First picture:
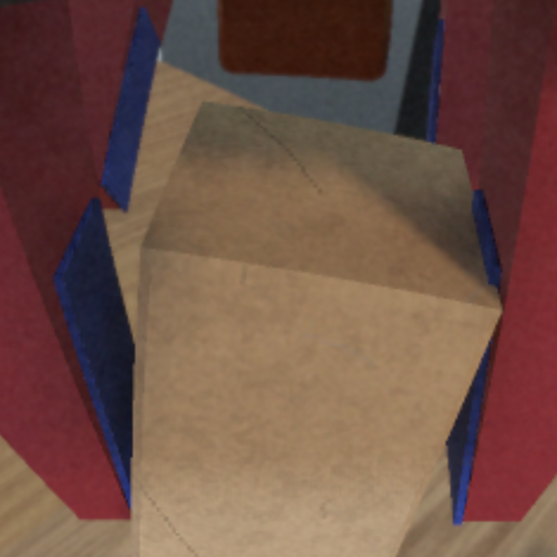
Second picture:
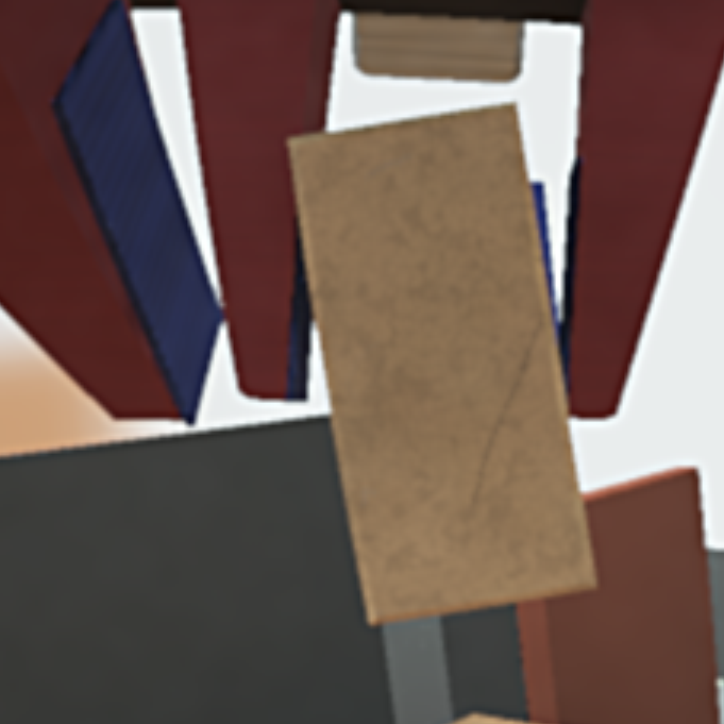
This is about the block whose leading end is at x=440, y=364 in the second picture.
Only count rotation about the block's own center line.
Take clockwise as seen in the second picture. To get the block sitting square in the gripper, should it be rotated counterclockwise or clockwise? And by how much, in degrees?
clockwise, 12.7 deg
